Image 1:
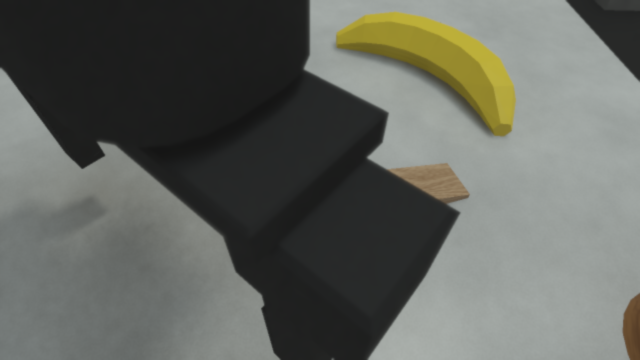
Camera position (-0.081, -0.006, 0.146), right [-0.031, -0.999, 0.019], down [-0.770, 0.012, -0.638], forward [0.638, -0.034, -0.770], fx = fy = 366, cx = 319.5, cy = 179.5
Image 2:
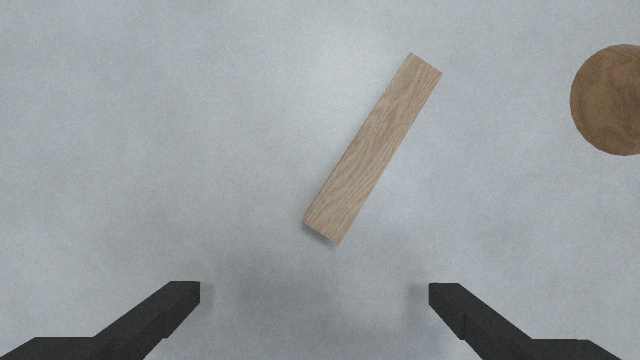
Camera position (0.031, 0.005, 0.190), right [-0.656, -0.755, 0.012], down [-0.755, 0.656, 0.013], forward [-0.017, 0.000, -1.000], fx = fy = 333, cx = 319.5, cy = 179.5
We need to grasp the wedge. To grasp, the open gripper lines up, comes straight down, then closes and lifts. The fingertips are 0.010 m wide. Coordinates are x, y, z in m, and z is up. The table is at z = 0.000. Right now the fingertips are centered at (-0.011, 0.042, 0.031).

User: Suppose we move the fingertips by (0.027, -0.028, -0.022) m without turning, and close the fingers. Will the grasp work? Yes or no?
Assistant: Yes
